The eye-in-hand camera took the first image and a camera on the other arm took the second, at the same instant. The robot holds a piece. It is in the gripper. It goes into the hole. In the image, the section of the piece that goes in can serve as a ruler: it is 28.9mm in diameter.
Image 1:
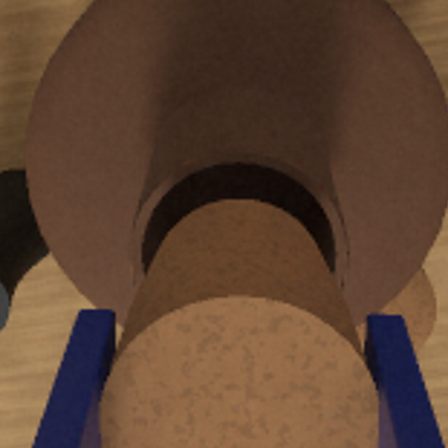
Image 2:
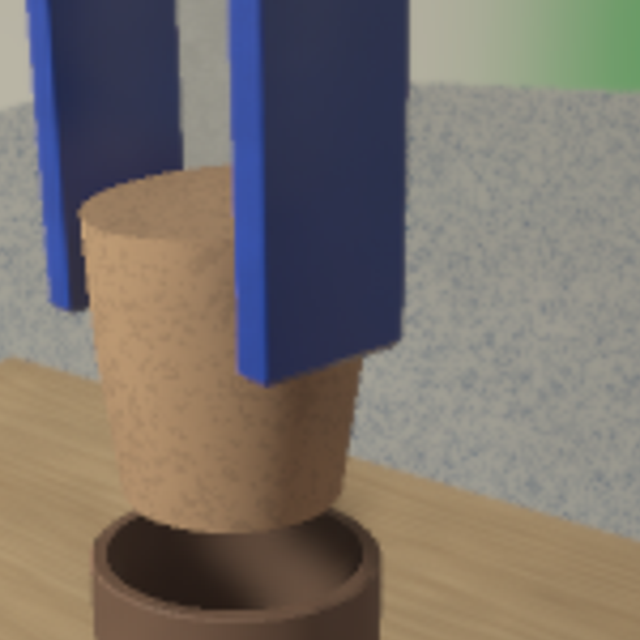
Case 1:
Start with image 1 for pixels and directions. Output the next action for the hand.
It's lined up and straight, so guide it straight in.
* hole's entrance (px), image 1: x=238, y=255
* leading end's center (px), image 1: x=238, y=281
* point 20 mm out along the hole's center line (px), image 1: x=238, y=321
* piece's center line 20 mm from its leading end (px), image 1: x=239, y=356
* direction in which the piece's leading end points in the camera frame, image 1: [0.01, -0.17, 0.99]
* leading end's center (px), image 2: x=230, y=485
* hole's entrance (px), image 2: x=231, y=549
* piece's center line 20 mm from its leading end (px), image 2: x=226, y=325
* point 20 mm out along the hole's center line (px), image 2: x=226, y=396
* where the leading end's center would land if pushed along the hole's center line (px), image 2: x=231, y=549
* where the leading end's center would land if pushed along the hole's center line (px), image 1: x=238, y=254
